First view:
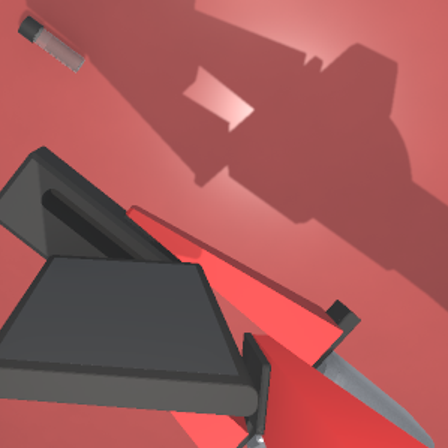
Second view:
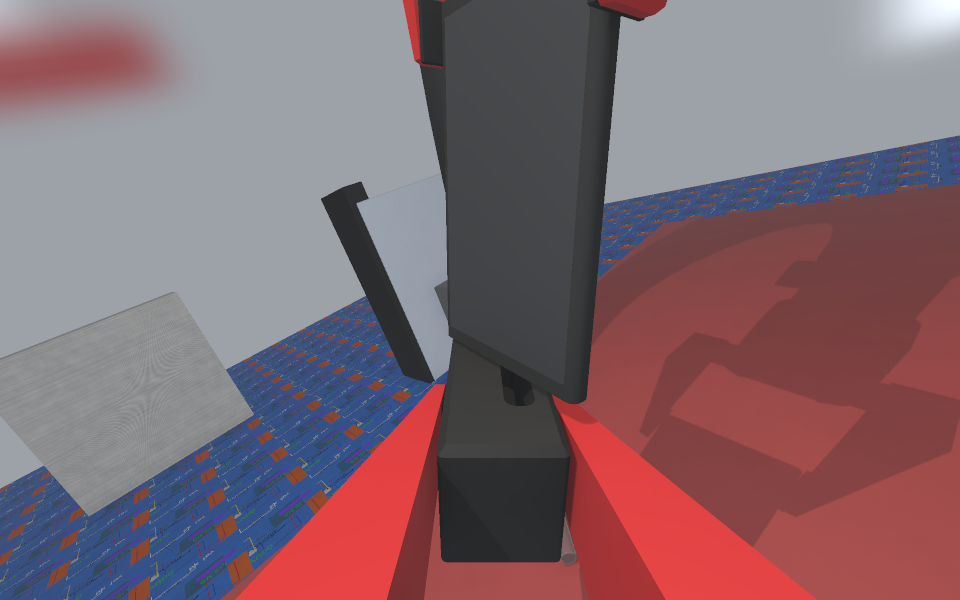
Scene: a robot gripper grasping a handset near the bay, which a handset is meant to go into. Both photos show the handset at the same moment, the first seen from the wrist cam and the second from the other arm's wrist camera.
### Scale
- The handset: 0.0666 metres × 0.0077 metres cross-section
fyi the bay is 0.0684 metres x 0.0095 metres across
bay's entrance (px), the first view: [106, 242]
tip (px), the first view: [124, 267]
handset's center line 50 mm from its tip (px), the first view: [120, 303]
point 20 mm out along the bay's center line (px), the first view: [105, 254]
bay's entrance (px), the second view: [511, 352]
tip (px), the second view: [505, 361]
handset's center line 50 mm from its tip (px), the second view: [508, 214]
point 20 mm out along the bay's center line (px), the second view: [512, 303]
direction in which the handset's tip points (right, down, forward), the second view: [0.00, 0.96, 0.27]
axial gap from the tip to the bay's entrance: 3 mm
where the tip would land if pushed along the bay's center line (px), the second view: [505, 369]
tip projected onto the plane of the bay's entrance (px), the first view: [124, 265]

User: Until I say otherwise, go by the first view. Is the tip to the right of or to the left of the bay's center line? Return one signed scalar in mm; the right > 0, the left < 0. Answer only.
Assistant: 8

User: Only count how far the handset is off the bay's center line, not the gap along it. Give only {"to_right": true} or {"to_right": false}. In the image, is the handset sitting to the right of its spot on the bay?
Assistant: {"to_right": true}

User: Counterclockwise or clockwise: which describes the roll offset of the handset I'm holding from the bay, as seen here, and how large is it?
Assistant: Counterclockwise, 36°.

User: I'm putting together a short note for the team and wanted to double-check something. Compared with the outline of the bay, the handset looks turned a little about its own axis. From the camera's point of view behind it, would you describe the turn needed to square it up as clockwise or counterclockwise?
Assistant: Clockwise

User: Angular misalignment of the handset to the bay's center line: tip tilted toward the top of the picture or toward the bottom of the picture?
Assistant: down

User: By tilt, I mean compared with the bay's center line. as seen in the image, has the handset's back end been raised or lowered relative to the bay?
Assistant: it's been raised.

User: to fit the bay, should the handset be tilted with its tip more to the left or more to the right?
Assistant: left

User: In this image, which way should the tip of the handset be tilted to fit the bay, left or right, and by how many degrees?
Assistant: Left, 2 degrees

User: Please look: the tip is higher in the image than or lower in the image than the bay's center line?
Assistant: lower
